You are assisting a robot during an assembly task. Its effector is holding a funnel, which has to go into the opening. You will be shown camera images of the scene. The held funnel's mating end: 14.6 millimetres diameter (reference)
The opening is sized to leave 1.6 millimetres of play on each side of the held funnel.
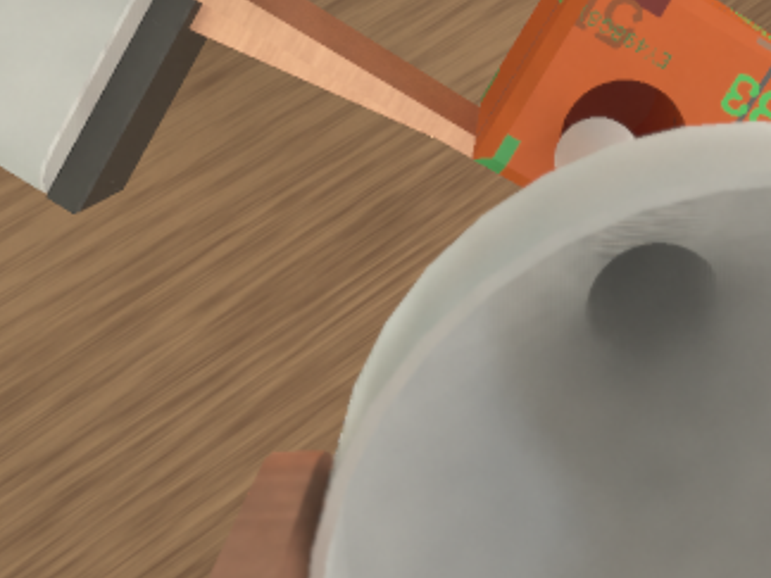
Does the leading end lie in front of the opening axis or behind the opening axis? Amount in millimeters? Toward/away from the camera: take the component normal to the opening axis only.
1 mm behind

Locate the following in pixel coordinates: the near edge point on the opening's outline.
(606, 82)

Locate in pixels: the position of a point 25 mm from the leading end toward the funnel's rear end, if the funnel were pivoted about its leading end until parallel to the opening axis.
(611, 220)

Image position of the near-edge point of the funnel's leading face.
(585, 119)

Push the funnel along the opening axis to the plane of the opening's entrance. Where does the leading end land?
(595, 153)

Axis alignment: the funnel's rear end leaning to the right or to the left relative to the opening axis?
right

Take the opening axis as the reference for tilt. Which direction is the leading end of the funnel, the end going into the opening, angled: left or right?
left

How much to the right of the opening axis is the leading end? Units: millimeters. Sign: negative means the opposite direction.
-4

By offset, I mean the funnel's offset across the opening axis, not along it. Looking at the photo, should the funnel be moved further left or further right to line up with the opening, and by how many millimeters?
Further right, 4 mm

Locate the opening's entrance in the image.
(623, 141)

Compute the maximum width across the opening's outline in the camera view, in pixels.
127

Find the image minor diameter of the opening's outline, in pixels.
122

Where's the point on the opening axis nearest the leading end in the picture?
(625, 146)

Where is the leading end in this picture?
(596, 158)

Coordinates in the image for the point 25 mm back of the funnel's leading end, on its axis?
(620, 219)

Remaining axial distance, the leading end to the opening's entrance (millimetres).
2 mm
